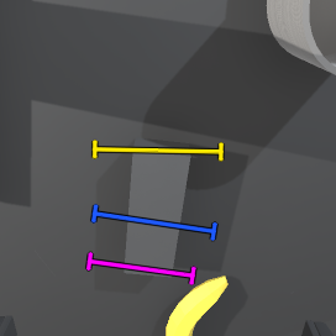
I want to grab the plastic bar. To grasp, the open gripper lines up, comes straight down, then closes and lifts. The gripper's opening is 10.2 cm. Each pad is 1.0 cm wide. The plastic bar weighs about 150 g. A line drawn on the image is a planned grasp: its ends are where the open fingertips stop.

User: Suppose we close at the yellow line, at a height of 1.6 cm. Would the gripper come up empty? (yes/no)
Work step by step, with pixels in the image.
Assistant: Open fingertips: (94, 149) and (221, 151)
Way in: clear.
The fingers overlap it by 1.3 cm from their tips.
Width at the pads: 4.4 cm
Once gripped, the pads press on it head-on.
Weight: about 150 g
Center of mass: (154, 211), 5.9 cm horizontally from the middle of where it's gripped
The pads can hold that.
Answer: no
